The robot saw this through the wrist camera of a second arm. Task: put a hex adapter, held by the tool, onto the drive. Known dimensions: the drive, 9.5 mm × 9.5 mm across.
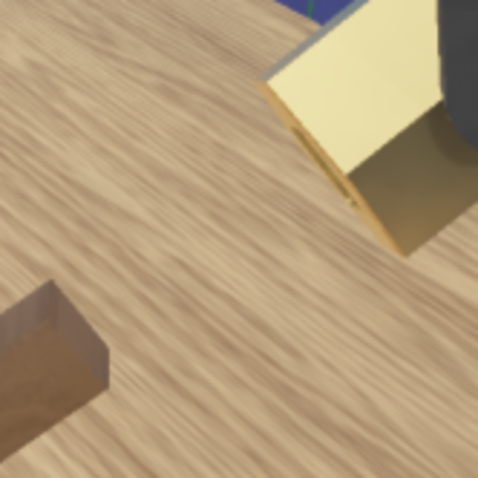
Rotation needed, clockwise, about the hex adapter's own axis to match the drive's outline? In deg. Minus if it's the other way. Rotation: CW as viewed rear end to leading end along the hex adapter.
-12.8

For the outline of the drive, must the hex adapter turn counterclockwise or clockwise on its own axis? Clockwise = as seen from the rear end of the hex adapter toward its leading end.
Counterclockwise

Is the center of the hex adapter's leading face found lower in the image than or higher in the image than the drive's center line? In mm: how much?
Lower, 0.5 mm

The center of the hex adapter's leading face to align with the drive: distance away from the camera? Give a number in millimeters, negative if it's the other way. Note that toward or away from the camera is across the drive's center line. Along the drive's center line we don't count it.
1.9

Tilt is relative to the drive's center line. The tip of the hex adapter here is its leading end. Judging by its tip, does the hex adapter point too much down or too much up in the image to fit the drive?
down

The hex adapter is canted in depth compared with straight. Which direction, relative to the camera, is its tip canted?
Toward the camera

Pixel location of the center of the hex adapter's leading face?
[325, 168]

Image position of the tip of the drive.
[78, 333]

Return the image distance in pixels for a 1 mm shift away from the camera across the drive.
2.9

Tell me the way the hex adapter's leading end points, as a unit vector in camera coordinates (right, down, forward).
[-0.78, 0.62, 0.00]

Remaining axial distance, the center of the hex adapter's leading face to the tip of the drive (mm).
29.1 mm

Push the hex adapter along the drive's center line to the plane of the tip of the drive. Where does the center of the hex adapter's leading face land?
[77, 340]

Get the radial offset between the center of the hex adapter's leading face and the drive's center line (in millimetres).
1.9 mm
